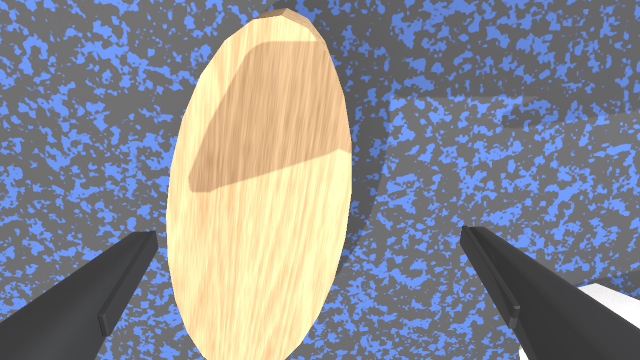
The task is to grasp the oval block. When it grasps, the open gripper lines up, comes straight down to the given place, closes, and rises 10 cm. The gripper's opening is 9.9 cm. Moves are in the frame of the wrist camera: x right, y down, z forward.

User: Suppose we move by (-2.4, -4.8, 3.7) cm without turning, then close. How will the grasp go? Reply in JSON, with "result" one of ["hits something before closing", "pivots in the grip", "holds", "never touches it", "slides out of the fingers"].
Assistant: {"result": "holds"}
